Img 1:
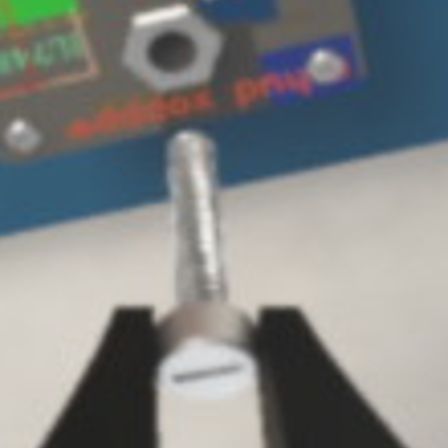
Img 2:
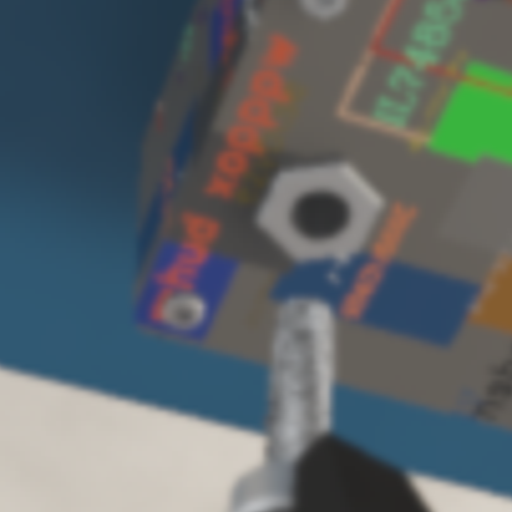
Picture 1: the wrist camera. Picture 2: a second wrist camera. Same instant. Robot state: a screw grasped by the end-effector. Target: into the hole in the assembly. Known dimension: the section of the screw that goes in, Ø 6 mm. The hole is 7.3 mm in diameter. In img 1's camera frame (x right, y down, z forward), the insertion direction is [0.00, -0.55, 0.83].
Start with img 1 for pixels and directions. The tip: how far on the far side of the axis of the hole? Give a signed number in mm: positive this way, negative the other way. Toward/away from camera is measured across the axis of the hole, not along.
2
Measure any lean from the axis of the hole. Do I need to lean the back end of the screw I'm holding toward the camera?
Yes.
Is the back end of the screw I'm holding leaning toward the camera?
No.
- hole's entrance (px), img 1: (172, 52)
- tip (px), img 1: (190, 147)
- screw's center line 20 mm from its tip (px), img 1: (200, 272)
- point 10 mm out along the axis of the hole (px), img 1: (174, 94)
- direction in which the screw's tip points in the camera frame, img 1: [-0.01, -0.65, 0.76]
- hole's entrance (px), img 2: (320, 215)
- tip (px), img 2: (305, 319)
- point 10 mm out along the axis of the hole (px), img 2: (326, 268)
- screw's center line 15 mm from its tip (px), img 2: (298, 412)
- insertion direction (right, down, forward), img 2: [0.00, -0.55, 0.83]
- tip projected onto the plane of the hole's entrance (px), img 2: (295, 216)
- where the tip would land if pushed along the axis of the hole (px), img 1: (184, 65)
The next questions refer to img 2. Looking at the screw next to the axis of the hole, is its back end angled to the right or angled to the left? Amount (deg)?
6° left
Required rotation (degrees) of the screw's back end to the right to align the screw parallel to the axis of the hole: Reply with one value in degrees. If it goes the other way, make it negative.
6
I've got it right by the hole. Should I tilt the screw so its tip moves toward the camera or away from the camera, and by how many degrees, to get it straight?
Tip toward the camera, 5°
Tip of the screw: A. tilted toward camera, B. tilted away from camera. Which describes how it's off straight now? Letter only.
B
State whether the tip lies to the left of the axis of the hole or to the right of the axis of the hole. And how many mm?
3 mm left
